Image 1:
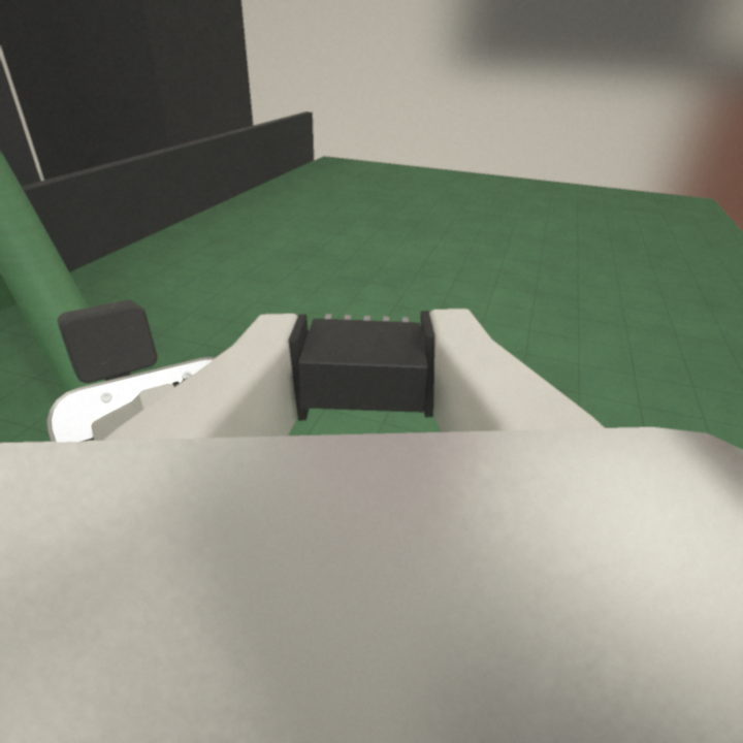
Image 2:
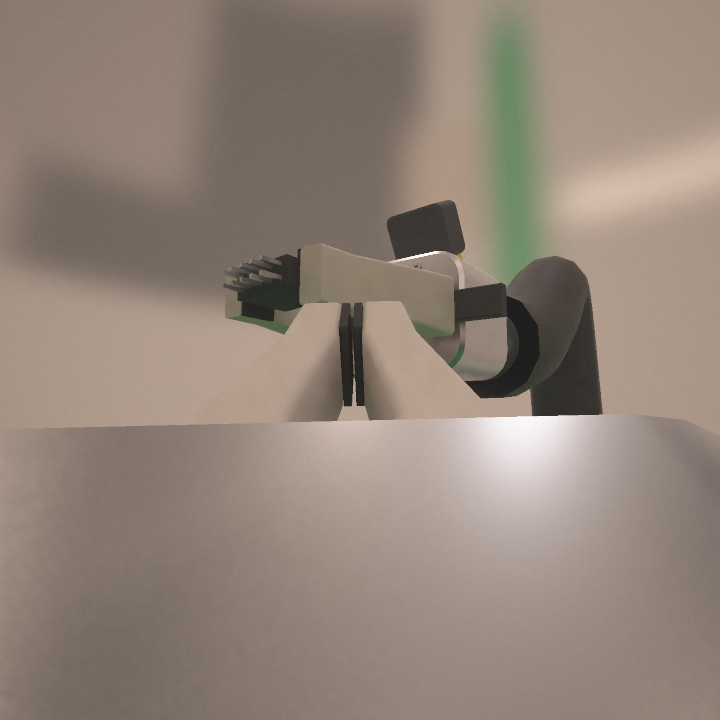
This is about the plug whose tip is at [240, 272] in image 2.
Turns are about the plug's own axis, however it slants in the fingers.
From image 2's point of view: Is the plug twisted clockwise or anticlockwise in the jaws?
anticlockwise

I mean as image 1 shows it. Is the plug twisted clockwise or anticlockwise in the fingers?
clockwise

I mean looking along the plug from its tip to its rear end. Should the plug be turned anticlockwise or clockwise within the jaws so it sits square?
clockwise
